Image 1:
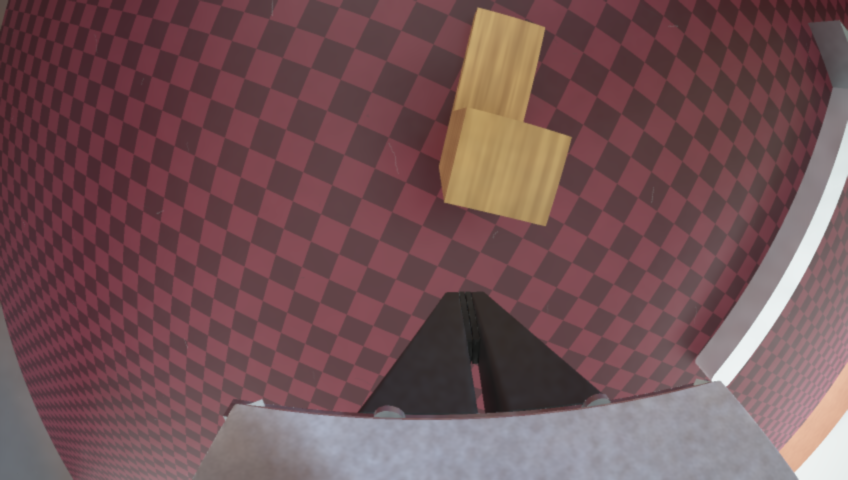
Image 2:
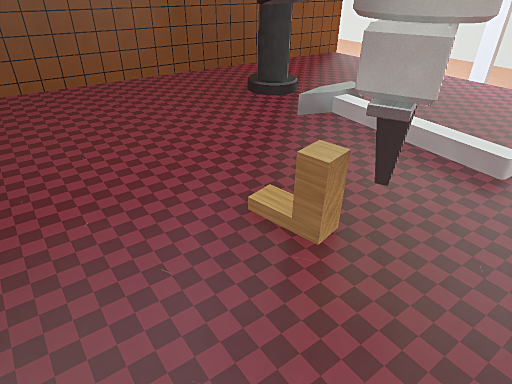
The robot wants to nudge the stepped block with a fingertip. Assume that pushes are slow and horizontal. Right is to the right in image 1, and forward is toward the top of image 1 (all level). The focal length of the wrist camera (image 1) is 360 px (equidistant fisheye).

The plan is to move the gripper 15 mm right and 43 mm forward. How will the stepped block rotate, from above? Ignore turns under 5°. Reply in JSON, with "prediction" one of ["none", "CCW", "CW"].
{"prediction": "CCW"}
